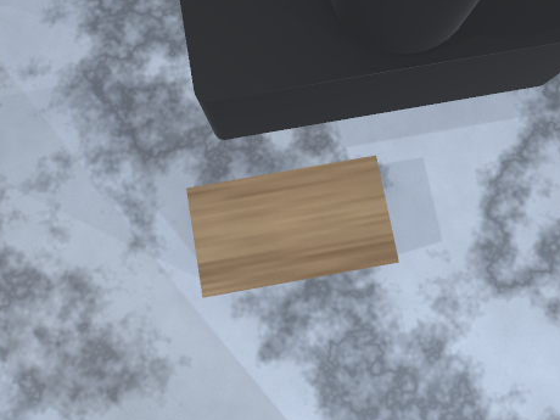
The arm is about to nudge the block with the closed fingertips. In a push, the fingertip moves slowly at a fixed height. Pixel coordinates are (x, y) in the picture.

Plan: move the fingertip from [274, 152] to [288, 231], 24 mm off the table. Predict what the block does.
It slides along with almost no turn.

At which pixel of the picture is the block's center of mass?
[290, 231]

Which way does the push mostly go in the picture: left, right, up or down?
down
